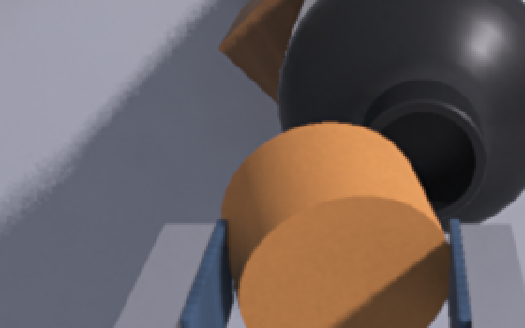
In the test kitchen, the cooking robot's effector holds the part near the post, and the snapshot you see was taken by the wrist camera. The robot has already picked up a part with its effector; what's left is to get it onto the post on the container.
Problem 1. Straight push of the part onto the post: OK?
No. Swing the part's rear end 15° left and 11° toward the camera, pivoting on its leading end. Shift the part 13.6 mm right and 3.8 mm away from the camera. Then slide it straight on.
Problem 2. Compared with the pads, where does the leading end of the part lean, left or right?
left
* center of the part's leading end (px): (320, 210)
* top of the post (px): (422, 163)
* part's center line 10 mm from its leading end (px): (337, 256)
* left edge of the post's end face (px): (357, 159)
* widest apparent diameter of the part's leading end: 199 px
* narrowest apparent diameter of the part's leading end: 162 px
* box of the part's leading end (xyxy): [220, 121, 416, 288]
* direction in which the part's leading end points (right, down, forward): [-0.25, -0.62, 0.75]
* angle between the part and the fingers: 19°
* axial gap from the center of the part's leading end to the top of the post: 28.6 mm
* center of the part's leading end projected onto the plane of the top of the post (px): (333, 134)
